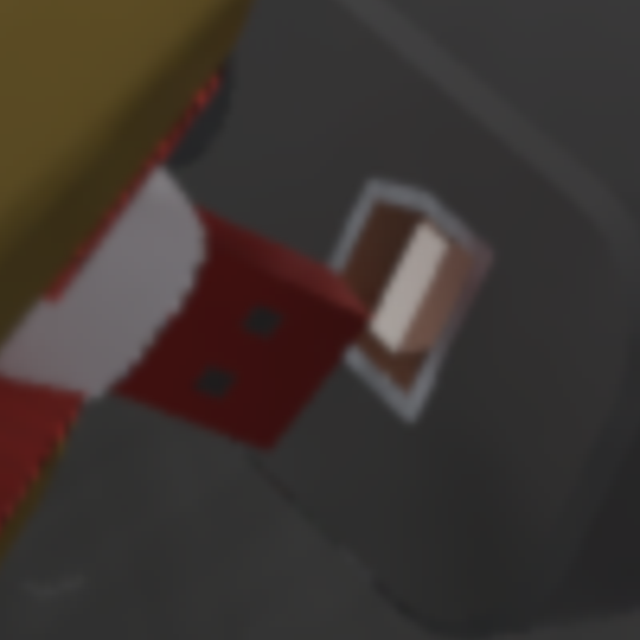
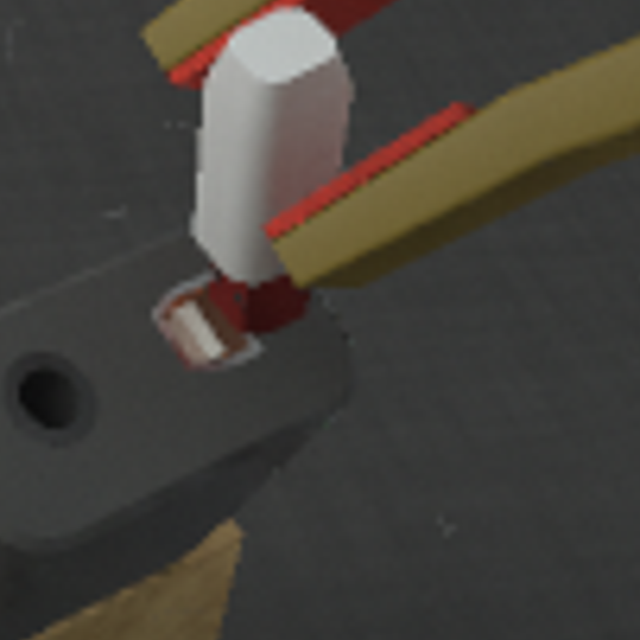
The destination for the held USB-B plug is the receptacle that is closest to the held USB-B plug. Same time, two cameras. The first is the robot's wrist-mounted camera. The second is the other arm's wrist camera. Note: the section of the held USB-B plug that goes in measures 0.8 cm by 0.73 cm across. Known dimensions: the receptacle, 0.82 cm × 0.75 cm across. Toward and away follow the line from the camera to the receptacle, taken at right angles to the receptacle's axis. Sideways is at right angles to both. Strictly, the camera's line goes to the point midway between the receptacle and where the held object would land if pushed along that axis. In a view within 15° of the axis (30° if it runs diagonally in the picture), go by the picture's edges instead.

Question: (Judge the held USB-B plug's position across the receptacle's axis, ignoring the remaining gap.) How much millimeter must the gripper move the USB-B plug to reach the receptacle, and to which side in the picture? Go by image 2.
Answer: 2.3 mm to the left
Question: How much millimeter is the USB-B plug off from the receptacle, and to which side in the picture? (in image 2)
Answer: 2.3 mm to the right
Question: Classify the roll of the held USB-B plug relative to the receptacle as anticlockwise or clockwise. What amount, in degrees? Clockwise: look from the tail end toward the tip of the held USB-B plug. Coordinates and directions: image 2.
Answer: Clockwise, 1°
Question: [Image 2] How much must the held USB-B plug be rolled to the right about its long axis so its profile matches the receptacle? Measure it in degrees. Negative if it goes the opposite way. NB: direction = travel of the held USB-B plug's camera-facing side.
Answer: 1
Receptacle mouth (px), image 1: (397, 287)
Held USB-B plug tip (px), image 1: (292, 344)
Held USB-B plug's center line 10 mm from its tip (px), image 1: (138, 279)
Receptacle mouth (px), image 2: (203, 327)
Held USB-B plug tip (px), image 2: (253, 303)
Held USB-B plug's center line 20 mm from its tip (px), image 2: (266, 186)
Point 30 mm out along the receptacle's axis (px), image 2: (318, 194)
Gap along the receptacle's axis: 7.6 mm
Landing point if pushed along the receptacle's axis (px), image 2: (226, 334)
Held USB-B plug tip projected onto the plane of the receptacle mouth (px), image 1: (406, 338)
